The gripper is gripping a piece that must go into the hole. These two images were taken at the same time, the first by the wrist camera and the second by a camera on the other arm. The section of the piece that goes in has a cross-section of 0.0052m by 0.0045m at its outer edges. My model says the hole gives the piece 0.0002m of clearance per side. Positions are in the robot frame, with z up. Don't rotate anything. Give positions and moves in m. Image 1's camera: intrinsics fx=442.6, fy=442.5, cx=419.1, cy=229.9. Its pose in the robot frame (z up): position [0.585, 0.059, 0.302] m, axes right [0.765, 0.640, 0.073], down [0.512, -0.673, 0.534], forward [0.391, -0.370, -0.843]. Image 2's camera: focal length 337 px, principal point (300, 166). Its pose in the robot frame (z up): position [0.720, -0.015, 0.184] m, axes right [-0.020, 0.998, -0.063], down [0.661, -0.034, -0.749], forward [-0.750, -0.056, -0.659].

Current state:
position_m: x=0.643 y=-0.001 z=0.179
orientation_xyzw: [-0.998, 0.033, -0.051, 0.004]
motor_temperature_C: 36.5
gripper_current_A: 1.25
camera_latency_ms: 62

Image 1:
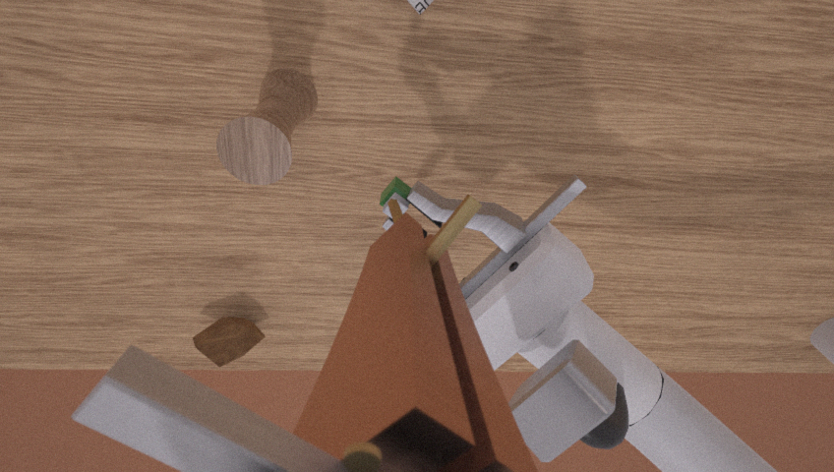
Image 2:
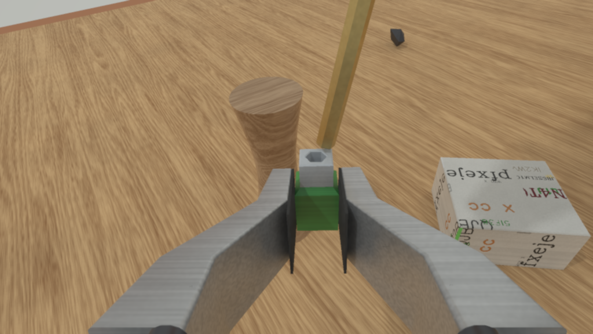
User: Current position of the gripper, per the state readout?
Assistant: x=0.643 y=-0.001 z=0.179
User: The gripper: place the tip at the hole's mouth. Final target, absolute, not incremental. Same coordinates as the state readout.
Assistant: x=0.646 y=-0.004 z=0.178
